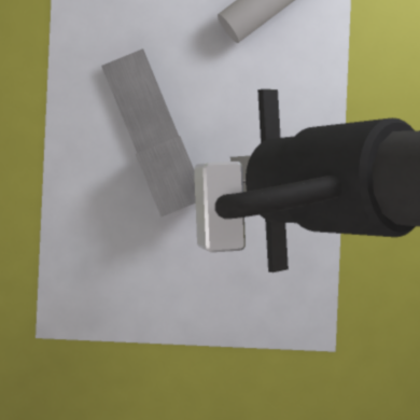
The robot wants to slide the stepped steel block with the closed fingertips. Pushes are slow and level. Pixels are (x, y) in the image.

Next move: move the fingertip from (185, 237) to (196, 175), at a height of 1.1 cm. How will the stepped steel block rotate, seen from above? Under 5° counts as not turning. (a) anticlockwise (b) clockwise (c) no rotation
a
